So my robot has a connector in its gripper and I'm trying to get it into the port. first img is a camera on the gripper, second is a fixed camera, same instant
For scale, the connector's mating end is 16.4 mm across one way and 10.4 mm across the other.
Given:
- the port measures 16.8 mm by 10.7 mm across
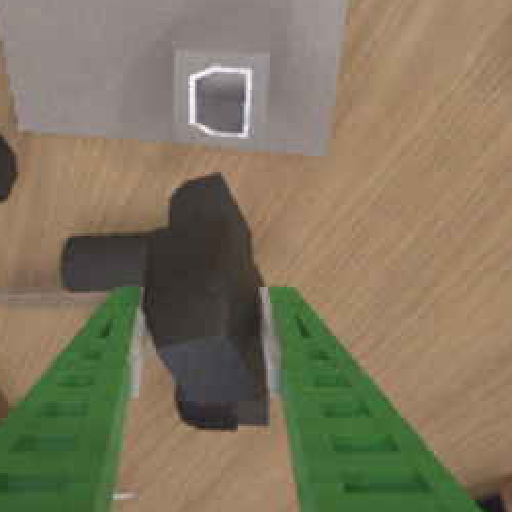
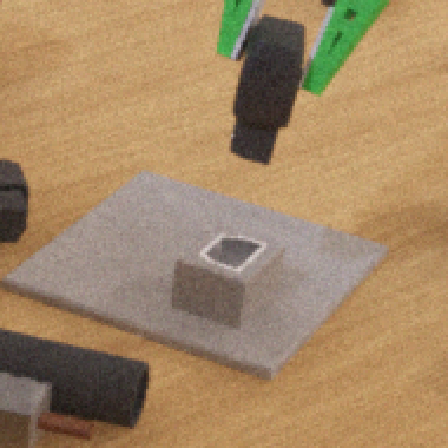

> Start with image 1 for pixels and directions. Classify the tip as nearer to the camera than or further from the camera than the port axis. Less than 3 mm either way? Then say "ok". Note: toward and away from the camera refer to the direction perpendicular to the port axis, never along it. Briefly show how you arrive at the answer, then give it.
Image 1: tip at (208, 209), port at (219, 102)
Image 2: tip at (250, 146), port at (231, 251)
Let g be the gap along the axis, d the offset away from image 1's camera, and s the offset to the right in image 1
s ≈ 1.2 mm
In image 1 it looks 19.0 mm out along the axis: 0.63 g + 0.78 d - 0.01 s = 19.0
In image 2 it looks 26.2 mm out along the axis: 0.89 g - 0.41 d - 0.21 s = 26.2
Solving: g = 29.8 mm, d = 0.3 mm
Answer: ok
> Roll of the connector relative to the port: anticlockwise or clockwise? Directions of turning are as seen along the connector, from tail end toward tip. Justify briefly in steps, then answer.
Across its tip, its midline runs from (181, 216) to (236, 202)
Matched to the port, that would run from (179, 209) to (238, 209)
So it's rolled about 21° anticlockwise
Answer: anticlockwise
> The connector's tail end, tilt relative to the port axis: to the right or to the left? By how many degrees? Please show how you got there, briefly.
Tip at (208, 209)
30 mm back along its center line: (209, 367)
If it were straight, that would be at (184, 366)
The difference has a component of 25.7 px to the right
At about 7.04 px/mm, that's 25.7 / 7.04 = 3.7 mm
Its tail end leans asin(3.7 / 30) = 7° that way, so its tip points to the left
Answer: 7° right
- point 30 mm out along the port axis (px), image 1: (202, 207)
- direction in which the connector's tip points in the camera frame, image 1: [0.00, -0.60, 0.80]
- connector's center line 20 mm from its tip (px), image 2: (270, 73)
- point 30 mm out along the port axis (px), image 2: (247, 144)
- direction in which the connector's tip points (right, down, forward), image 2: [-0.20, 0.74, 0.64]
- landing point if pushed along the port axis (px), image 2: (235, 253)
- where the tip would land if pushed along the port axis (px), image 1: (225, 104)
